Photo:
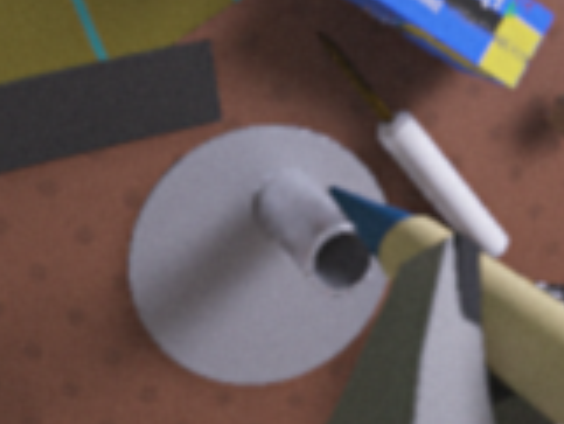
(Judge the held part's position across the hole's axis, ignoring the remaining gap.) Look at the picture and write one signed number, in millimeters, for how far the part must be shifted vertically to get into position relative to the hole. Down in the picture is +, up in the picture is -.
+18.2 mm
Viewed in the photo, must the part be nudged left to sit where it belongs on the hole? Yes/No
No
